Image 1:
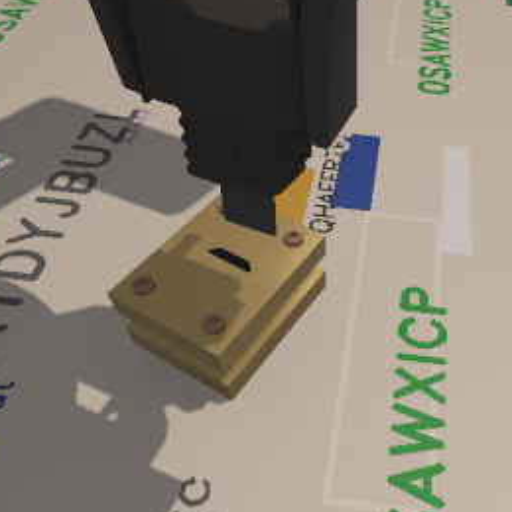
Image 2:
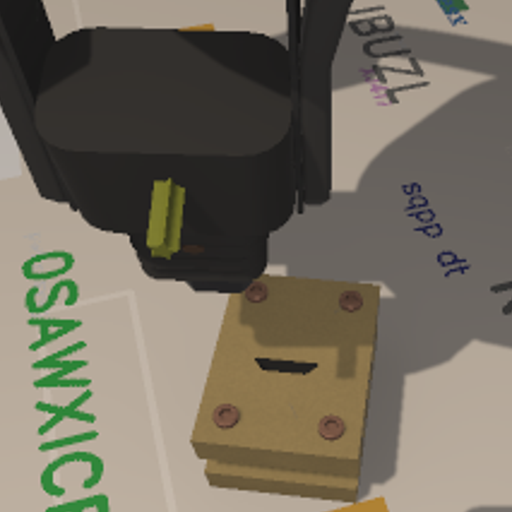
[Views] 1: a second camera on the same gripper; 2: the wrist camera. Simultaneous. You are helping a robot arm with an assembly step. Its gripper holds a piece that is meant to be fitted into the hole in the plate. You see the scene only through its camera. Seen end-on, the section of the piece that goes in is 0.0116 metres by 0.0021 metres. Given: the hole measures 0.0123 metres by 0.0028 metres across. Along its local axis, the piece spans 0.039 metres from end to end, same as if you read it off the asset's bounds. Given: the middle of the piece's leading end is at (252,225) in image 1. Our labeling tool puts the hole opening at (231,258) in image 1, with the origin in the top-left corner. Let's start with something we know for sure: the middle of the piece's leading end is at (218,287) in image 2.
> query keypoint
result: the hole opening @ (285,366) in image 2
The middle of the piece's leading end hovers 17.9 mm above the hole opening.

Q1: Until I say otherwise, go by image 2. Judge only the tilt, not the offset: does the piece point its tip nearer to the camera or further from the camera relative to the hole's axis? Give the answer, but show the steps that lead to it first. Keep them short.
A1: If it were straight, the piece would be seen about 43° from end-on
It's seen about 34° from end-on
Its upper end leans 43 - 34 = 9° nearer to the camera, so its tip points further from the camera
So: further
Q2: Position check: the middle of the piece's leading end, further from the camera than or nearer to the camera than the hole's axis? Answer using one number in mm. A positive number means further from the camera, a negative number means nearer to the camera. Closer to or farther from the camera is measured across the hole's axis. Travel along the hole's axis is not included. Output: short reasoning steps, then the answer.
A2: Image 2: tip at (218,287), hole at (285,366)
Image 1: tip at (252,225), hole at (231,258)
Let g be the gap along the axis, d the offset away from image 2's camera, and s the offset to the right in image 2
s ≈ -9.0 mm
In image 2 it looks 14.6 mm out along the axis: 0.58 g + 0.81 d + 0.05 s = 14.6
In image 1 it looks 5.5 mm out along the axis: 0.68 g - 0.65 d + 0.33 s = 5.5
Solving: g = 17.9 mm, d = 5.7 mm
So: 5.7
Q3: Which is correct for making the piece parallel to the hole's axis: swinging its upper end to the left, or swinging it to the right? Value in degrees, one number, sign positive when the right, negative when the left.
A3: 0
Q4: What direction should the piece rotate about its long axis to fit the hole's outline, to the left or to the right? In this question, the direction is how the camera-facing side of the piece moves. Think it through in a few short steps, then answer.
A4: Across its tip, its midline runs from (186,286) to (250,288)
Matched to the hole, that would run from (187,283) to (250,291)
So it's rolled about 7° to the right
So: left
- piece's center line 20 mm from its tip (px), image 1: (244,128)
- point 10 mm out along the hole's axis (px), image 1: (224,227)
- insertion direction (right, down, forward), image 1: [-0.06, 0.58, 0.81]
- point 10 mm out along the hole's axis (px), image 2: (281,333)
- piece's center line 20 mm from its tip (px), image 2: (197,206)
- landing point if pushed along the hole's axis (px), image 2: (234,351)
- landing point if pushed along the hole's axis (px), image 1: (261,283)
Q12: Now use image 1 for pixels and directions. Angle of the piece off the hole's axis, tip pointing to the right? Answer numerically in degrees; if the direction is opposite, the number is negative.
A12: -4
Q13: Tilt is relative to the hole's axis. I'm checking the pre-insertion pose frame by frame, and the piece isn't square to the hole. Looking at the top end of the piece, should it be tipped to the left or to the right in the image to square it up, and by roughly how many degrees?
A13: To the left, about 4°
